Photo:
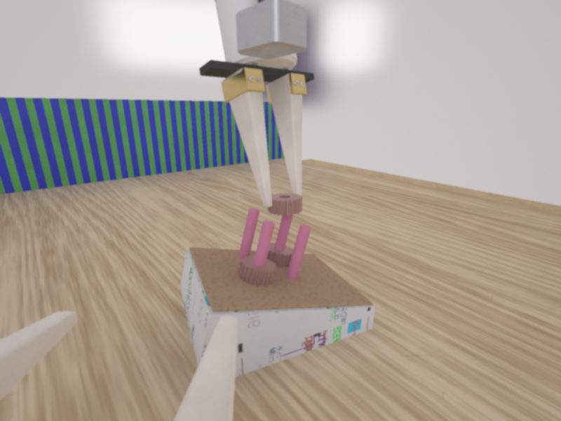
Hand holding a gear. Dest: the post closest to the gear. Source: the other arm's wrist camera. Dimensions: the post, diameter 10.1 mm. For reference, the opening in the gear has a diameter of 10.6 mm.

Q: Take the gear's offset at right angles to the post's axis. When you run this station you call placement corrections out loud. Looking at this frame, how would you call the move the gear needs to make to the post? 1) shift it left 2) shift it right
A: 2

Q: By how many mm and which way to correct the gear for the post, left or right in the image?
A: 3.5 mm right

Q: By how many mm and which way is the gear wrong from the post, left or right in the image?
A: 3.5 mm left

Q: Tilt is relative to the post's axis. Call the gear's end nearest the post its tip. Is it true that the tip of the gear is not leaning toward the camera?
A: Yes

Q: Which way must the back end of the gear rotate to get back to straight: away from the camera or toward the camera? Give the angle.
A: Away from the camera, 5°

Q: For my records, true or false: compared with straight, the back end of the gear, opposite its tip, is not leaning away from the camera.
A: True

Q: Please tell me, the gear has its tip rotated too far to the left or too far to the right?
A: Too far to the right.

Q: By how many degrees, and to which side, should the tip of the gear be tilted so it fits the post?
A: 15° to the left
